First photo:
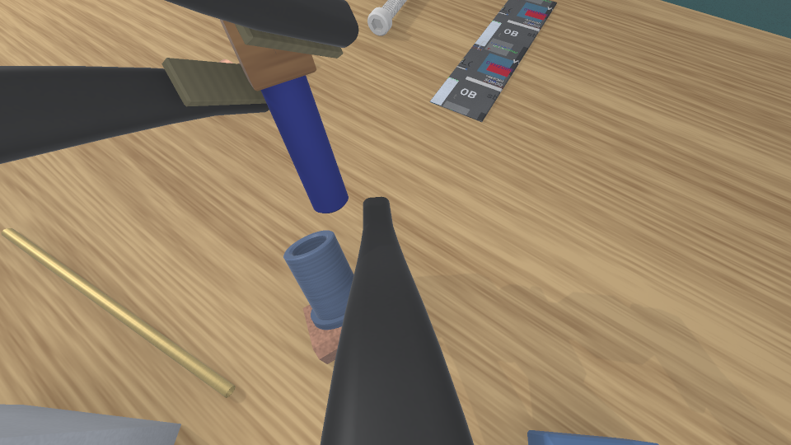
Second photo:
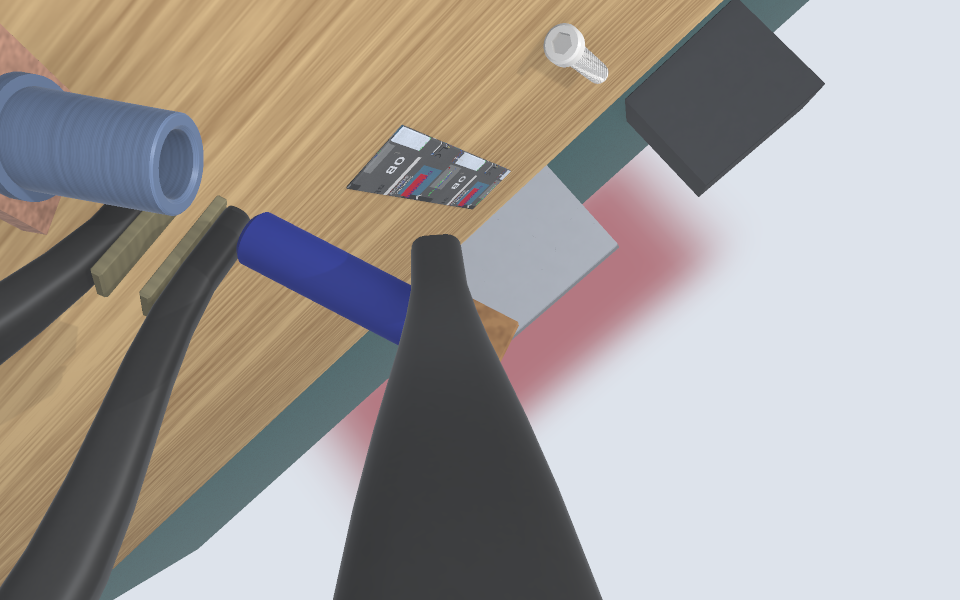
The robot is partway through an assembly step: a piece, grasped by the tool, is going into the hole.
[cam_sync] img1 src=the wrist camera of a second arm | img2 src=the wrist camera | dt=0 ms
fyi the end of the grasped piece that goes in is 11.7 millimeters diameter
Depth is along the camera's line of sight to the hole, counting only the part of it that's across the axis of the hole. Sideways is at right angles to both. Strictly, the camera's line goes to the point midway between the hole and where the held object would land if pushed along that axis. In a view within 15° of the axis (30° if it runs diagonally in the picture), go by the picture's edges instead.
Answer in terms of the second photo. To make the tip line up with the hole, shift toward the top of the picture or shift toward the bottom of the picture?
up
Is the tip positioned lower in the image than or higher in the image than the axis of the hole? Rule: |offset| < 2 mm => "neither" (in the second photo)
lower
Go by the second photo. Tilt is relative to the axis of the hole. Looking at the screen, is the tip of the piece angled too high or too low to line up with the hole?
Too high
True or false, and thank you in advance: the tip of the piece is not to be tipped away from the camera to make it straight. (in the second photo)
True
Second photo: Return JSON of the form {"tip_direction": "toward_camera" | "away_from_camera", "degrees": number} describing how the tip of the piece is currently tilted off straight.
{"tip_direction": "away_from_camera", "degrees": 4.9}
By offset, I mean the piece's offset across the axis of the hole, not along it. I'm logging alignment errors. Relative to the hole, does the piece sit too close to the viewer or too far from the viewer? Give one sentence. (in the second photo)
It sits too far from the viewer.
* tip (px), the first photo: [331, 204]
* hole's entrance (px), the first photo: [308, 243]
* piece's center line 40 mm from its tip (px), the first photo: [280, 75]
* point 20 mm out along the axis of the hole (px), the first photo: [281, 191]
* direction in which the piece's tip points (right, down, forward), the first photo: [0.19, 0.76, 0.62]
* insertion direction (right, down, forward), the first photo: [0.33, 0.87, 0.37]
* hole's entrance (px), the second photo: [180, 165]
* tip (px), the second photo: [251, 236]
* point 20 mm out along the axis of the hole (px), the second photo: [289, 184]
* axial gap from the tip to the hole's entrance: 11.1 mm
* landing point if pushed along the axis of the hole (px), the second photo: [196, 226]
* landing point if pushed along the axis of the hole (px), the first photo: [345, 233]
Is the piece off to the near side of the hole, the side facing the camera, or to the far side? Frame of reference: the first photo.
near
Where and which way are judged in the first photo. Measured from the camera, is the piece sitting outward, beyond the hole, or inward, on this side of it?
Inward
